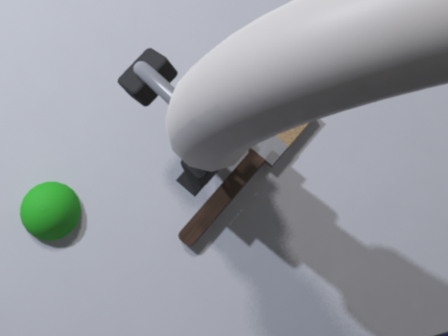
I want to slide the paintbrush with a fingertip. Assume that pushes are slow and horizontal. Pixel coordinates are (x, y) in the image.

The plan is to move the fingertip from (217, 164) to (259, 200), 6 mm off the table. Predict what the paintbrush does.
It slides, and turns counterclockwise by about 25° (seen from above).
